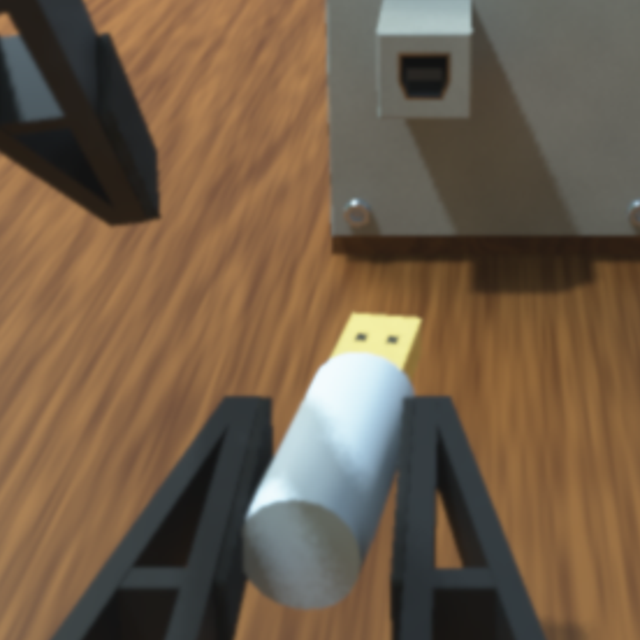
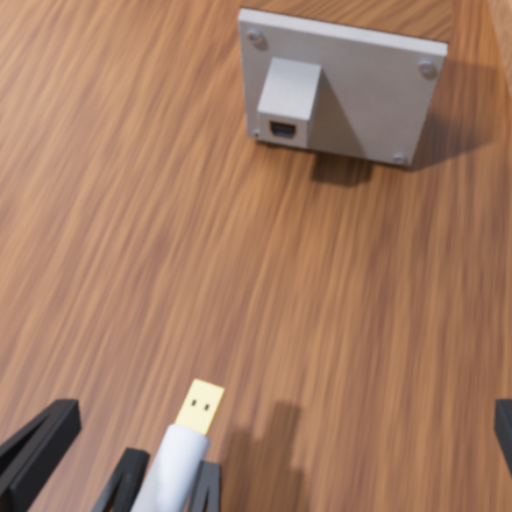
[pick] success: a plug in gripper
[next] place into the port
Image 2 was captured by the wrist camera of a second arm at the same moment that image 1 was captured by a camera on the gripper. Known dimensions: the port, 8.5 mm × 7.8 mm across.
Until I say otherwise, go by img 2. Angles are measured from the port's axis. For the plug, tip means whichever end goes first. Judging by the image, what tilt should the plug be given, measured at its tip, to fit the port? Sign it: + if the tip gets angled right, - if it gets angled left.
-8.8°

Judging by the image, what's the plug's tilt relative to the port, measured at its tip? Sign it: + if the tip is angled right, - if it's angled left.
8.8°

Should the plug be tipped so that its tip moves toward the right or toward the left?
Its tip should move toward the left.

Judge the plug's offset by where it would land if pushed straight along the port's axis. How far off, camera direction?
4.0 mm too far from the camera.

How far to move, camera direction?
4.0 mm toward the camera.

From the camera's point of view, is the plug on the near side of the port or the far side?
The far side.

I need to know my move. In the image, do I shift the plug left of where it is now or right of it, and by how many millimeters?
Right of it, 1.5 mm
